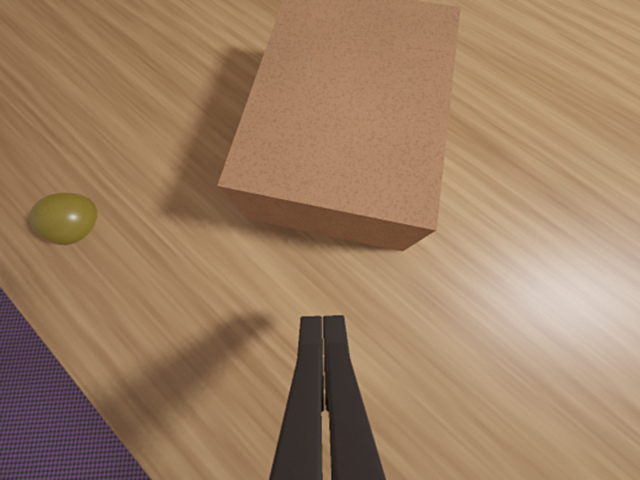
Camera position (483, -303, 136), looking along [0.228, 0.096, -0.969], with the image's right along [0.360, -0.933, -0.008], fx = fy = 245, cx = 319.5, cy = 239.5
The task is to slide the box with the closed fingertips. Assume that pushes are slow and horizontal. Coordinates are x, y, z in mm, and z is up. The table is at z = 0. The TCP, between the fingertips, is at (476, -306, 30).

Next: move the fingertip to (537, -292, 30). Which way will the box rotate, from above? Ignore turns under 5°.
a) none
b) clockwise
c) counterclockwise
a
